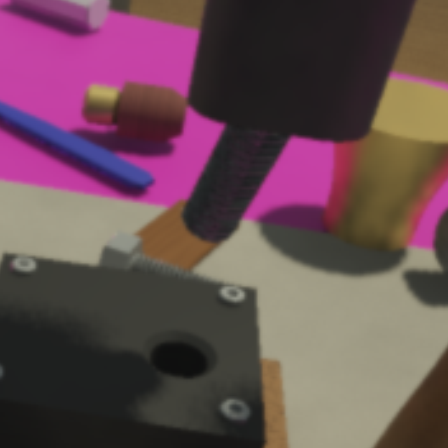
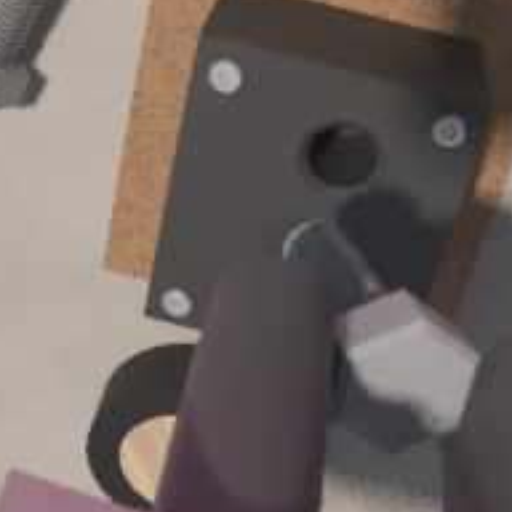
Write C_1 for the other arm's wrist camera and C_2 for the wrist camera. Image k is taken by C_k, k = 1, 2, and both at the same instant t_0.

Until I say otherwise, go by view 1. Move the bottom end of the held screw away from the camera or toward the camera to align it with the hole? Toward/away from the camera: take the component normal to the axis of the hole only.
toward

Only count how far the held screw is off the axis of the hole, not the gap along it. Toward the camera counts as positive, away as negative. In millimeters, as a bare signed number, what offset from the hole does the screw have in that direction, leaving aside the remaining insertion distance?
-2.1

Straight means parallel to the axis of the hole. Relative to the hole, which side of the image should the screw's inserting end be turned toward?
Right

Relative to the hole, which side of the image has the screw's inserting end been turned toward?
Left

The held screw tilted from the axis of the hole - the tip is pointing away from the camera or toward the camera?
away

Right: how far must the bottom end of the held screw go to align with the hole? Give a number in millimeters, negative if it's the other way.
+0.3
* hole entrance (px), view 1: x=180, y=353
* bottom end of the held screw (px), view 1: x=207, y=222
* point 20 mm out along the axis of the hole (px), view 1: x=199, y=265
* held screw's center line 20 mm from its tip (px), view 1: x=255, y=134
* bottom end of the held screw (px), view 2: x=317, y=251
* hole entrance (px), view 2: x=341, y=161
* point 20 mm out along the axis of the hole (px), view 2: x=335, y=225
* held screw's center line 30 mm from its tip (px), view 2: x=385, y=361
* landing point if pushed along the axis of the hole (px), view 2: x=328, y=159
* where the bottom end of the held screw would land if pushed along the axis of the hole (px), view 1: x=179, y=346
